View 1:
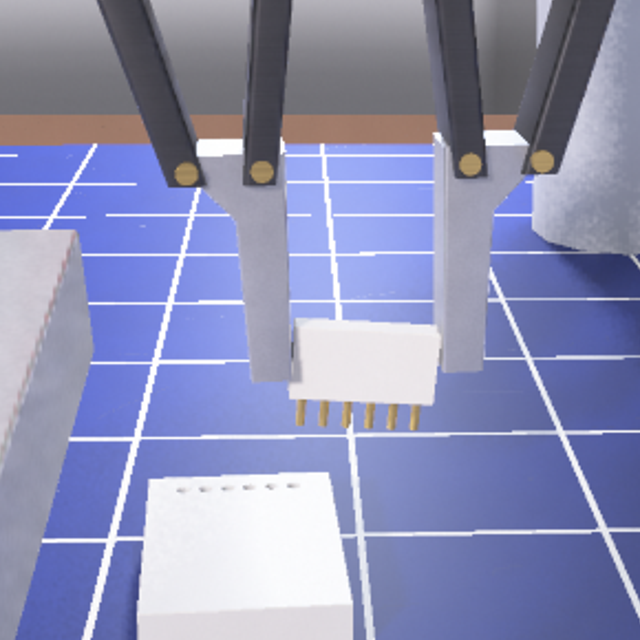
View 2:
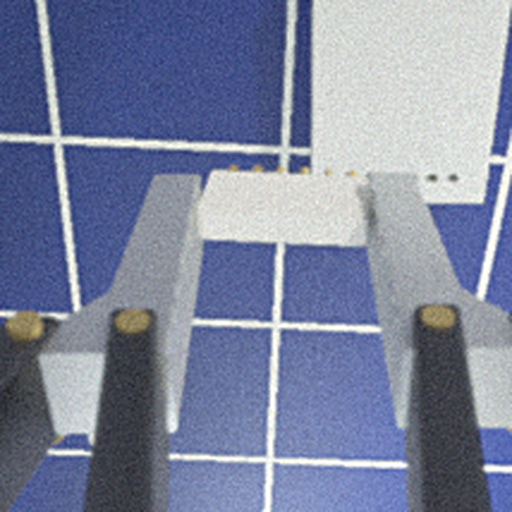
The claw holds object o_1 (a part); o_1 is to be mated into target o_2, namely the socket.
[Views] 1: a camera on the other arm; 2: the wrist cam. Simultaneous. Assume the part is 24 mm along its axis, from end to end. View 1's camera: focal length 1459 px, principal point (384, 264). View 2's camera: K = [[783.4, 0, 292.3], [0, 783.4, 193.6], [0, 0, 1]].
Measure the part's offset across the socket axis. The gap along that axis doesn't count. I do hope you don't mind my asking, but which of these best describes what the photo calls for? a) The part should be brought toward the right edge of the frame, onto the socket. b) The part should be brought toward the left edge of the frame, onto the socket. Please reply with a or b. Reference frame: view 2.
a
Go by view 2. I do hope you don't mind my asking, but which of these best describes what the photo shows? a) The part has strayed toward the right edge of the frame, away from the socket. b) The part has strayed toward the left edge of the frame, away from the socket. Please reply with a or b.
b
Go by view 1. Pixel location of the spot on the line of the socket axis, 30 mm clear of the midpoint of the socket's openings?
(236, 366)
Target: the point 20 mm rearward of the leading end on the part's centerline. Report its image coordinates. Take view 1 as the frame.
(365, 342)
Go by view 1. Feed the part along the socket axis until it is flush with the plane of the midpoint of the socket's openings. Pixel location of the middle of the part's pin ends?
(356, 509)
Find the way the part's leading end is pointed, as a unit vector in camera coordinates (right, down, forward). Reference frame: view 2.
[0.09, -0.48, 0.87]
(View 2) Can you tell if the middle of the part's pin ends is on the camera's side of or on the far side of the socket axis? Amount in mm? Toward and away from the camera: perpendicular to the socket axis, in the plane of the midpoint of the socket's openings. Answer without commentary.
camera's side, 17 mm
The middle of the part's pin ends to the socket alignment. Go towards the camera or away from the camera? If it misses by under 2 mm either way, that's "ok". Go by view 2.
away
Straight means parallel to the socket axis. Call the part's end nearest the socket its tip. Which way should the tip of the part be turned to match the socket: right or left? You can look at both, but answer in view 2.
Left
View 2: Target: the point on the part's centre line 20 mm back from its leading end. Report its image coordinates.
(283, 218)
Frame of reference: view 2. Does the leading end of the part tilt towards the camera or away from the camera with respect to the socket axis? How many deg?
away, 2.9°
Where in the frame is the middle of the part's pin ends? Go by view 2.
(292, 170)
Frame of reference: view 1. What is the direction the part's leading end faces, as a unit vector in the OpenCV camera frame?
[-0.10, 0.94, 0.32]
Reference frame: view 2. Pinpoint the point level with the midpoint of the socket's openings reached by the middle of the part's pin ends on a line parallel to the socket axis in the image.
(293, 129)
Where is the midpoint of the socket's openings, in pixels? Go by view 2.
(400, 179)
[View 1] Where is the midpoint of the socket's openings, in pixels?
(238, 487)
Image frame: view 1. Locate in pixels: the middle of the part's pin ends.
(357, 426)
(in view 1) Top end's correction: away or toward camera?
away
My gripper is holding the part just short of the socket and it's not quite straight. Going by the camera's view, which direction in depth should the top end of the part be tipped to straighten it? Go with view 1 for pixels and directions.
Away from the camera
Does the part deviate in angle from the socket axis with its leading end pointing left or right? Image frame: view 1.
left
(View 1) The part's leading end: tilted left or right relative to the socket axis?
left
